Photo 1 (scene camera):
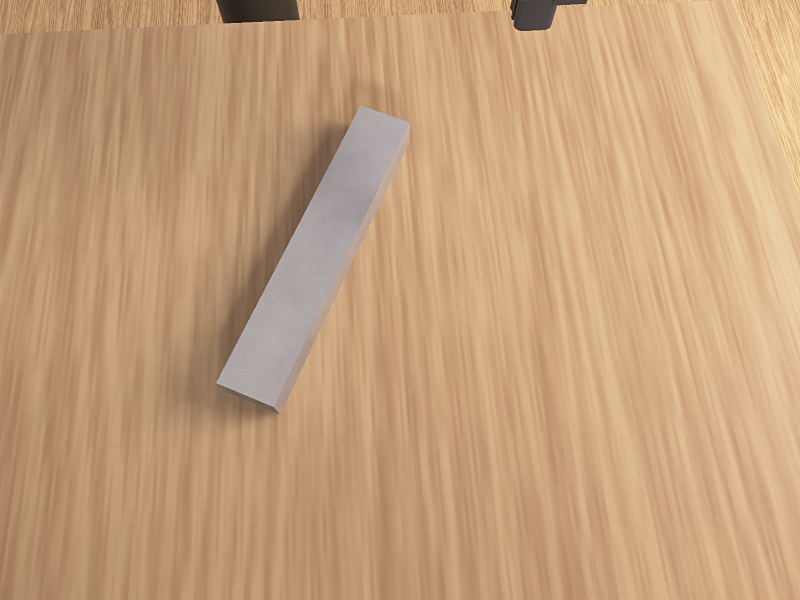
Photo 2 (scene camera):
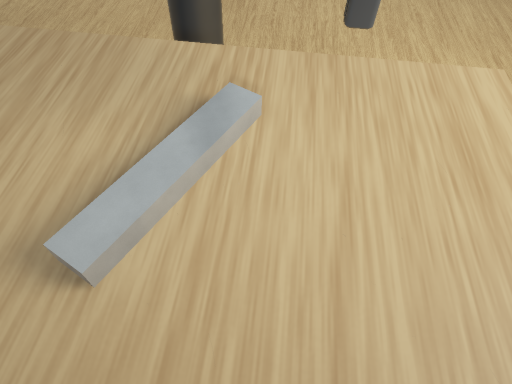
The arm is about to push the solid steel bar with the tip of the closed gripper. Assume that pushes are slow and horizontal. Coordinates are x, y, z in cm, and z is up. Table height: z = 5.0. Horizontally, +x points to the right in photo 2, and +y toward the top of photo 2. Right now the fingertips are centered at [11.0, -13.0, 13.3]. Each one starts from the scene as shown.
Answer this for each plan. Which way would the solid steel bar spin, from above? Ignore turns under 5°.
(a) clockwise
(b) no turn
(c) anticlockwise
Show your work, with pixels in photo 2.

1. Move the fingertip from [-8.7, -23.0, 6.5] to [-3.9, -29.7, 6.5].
Center of mass: [174, 166]
Path: [102, 169] to [148, 248]
Looking along the push, its line passes 4.8 cm right of the center of mass.
Pushing on the right turns it counterclockwise.
Answer: c

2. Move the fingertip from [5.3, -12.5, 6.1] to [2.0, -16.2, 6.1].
Center of mass: [174, 166]
Path: [278, 91] to [243, 116]
The line of the push goes through the center of mass.
That leaves almost no lever to turn it.
Answer: b

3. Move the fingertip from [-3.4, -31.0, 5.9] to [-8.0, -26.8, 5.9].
Center of mass: [174, 166]
Path: [155, 271] to [99, 215]
Looking along the push, its line passes 6.5 cm left of the center of mass.
Pushing on the left turns it clockwise.
Answer: a

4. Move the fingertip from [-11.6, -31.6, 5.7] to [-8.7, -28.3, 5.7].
Center of mass: [174, 166]
Path: [22, 281] to [84, 236]
The line of the push goes through the center of mass.
That leaves almost no lever to turn it.
Answer: b

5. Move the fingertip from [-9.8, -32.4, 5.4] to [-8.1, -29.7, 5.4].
Center of mass: [174, 166]
Path: [50, 294] to [89, 256]
Looking along the push, its line passes 0.1 cm right of the center of mass.
That leaves almost no lever to turn it.
Answer: b
